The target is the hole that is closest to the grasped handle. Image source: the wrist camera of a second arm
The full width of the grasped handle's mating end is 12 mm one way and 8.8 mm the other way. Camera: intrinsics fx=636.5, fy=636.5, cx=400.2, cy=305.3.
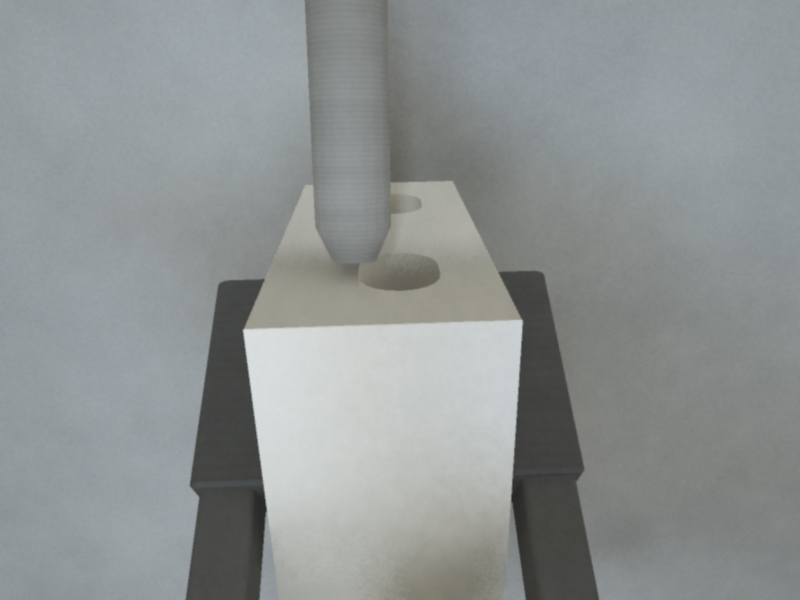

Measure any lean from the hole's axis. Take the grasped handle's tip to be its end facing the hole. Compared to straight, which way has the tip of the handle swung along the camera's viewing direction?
Toward the camera
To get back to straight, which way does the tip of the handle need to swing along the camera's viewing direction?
Away from the camera
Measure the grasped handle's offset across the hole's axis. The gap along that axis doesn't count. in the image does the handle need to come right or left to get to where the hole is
right
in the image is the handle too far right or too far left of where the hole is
too far left
